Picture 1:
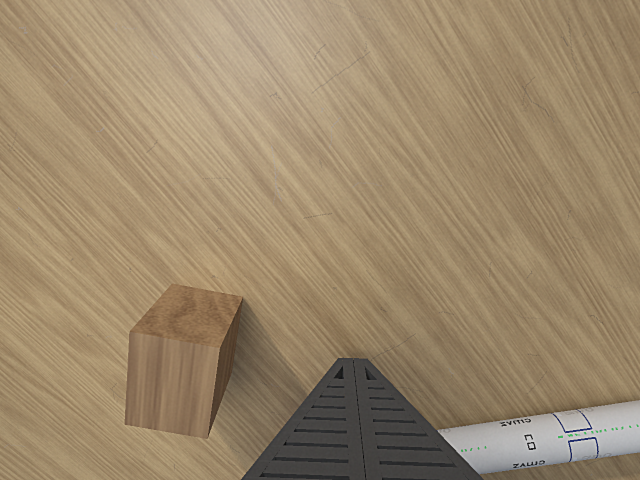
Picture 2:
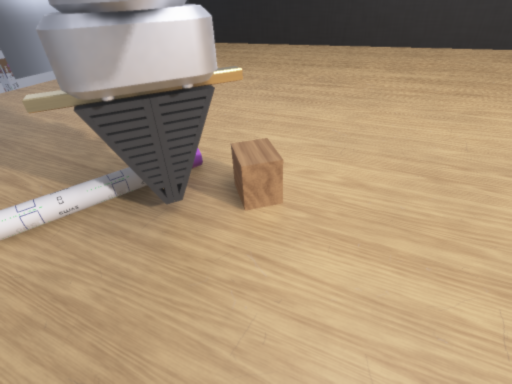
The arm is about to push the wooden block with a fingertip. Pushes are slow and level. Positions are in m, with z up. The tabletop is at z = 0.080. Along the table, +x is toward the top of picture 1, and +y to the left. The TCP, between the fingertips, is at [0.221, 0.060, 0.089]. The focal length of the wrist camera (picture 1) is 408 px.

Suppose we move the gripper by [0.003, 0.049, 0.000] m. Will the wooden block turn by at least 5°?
Yes

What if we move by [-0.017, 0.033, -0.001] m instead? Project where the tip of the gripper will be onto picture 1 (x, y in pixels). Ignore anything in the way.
[260, 408]
